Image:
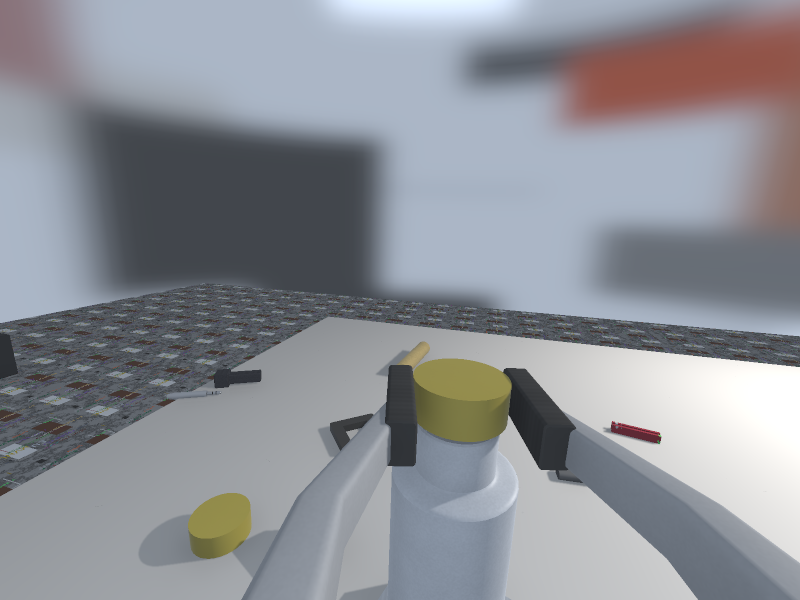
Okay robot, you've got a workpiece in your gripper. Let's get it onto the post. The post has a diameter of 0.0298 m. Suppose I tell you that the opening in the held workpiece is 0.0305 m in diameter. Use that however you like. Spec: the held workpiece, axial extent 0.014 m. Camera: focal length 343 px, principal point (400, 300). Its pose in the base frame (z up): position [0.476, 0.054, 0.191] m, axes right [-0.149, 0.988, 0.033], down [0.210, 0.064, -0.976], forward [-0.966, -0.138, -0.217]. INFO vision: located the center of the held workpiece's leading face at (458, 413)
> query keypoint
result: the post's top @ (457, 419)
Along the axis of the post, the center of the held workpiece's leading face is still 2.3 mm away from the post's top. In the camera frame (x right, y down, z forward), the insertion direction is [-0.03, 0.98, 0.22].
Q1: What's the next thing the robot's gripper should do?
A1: It's lined up and straight, so guide it straight on.
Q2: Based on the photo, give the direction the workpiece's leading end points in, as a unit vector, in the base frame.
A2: [0.00, 0.00, -1.00]
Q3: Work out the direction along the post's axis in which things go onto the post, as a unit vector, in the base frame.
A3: [0.00, 0.00, -1.00]
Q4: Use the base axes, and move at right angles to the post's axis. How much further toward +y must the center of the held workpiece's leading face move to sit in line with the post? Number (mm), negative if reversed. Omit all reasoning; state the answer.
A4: -0.1
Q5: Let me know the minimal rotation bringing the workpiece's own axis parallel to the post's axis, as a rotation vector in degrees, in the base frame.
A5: [0, 0, 0]
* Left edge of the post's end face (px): (418, 414)
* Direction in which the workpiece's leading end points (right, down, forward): [-0.04, 0.98, 0.21]
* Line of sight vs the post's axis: 59.0 degrees
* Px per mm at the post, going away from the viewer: 1.5
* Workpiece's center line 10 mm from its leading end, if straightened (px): (460, 387)
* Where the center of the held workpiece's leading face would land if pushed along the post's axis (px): (457, 419)
